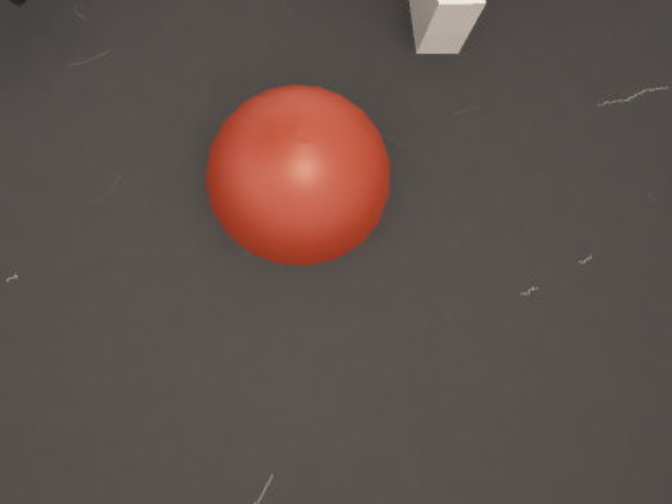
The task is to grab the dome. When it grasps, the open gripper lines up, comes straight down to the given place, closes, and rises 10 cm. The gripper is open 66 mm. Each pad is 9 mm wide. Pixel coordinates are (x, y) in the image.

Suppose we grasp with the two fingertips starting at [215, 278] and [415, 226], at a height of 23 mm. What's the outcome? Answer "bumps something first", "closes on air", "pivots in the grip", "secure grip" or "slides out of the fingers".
closes on air
